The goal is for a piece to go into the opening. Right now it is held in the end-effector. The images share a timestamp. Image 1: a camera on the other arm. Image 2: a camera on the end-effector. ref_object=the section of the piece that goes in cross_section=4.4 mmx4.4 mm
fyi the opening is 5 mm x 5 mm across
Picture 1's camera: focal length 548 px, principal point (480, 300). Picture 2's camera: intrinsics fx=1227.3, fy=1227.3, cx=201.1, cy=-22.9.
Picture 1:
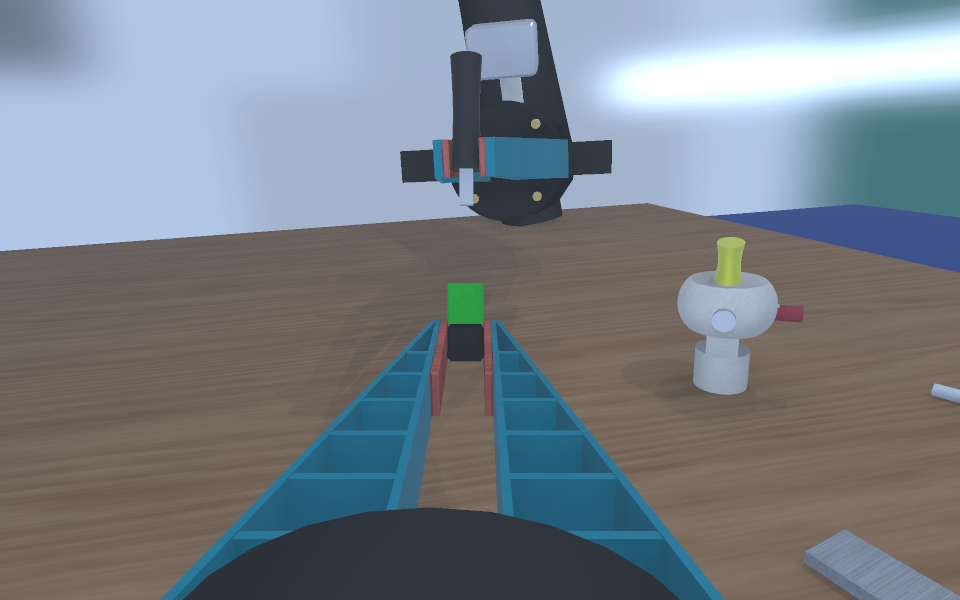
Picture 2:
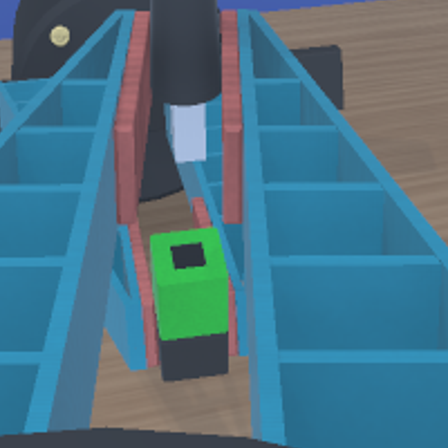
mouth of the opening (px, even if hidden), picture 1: (465, 284)
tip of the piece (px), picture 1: (466, 205)
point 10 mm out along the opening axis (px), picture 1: (465, 253)
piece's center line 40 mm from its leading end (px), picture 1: (466, 82)
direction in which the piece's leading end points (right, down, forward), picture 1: [0.00, 1.00, 0.03]
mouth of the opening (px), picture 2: (188, 255)
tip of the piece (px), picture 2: (189, 152)
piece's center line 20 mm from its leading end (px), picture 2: (184, 34)
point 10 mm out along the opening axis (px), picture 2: (186, 209)
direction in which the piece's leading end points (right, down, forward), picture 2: [0.03, 0.87, 0.49]
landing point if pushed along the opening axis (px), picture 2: (193, 281)
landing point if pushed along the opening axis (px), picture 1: (466, 285)

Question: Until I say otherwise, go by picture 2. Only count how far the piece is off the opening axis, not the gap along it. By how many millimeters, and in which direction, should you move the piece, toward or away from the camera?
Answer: 5.6 mm away from the camera

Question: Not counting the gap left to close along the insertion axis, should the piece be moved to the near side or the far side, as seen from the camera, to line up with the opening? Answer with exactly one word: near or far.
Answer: far

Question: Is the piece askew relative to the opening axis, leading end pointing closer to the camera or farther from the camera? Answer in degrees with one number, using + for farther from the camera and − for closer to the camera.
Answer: -4

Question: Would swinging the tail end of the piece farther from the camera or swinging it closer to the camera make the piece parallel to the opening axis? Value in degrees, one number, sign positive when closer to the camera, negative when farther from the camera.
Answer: 4

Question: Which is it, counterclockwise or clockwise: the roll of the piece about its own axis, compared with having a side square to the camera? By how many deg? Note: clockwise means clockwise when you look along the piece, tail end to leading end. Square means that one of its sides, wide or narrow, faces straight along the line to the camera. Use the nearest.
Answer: counterclockwise, 6°

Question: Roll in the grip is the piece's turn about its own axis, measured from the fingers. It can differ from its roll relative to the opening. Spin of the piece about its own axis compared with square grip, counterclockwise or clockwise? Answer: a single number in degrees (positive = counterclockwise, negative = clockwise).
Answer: 8

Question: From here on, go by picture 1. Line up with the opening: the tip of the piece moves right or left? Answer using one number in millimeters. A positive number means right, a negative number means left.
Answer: -0.2

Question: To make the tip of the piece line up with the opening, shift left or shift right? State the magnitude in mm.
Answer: left, 0.2 mm

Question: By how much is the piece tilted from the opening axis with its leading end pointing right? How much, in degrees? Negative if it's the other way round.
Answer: 0

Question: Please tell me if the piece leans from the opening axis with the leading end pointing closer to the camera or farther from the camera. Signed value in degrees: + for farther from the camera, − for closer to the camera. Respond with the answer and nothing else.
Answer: 4

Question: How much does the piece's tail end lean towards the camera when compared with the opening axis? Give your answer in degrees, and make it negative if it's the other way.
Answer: 4
